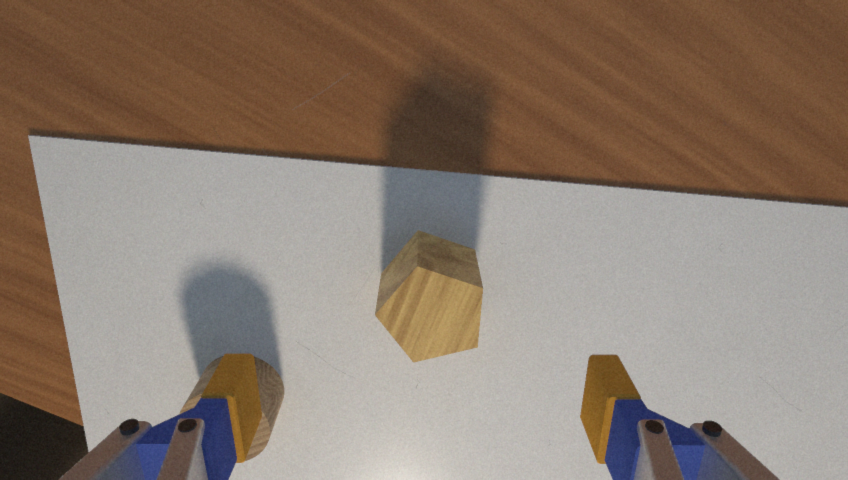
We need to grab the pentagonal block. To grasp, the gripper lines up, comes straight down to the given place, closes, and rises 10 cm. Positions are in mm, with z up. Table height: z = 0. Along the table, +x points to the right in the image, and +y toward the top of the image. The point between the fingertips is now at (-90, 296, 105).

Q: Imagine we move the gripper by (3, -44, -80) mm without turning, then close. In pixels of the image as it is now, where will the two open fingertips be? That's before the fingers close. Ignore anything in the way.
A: (319, 355) and (535, 356)

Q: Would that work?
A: No.

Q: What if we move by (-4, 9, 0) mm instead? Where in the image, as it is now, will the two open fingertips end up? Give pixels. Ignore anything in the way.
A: (242, 364) and (573, 365)

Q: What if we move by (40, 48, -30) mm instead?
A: (382, 214) and (692, 216)
